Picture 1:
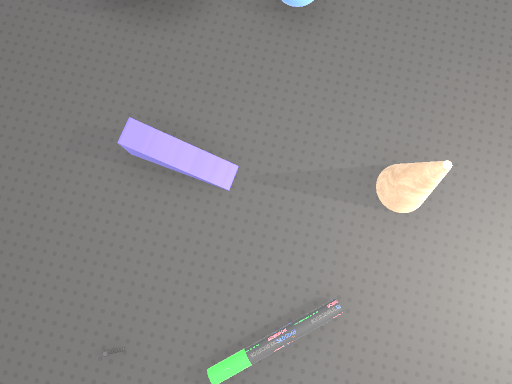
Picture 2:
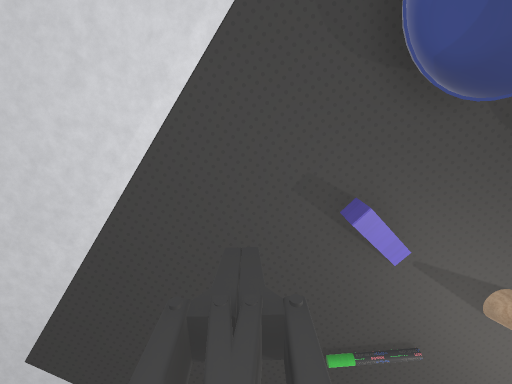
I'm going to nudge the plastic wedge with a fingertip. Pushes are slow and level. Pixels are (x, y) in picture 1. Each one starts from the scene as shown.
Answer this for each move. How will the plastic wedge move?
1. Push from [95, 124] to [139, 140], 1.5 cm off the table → It slides along with almost no turn.
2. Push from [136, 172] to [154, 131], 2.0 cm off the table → It slides, and turns clockwise by about 35° (seen from above).
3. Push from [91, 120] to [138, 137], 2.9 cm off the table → It slides along with almost no turn.
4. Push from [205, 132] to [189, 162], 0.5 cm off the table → It slides, and turns clockwise by about 30° (seen from above).
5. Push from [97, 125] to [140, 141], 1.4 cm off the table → It slides along with almost no turn.
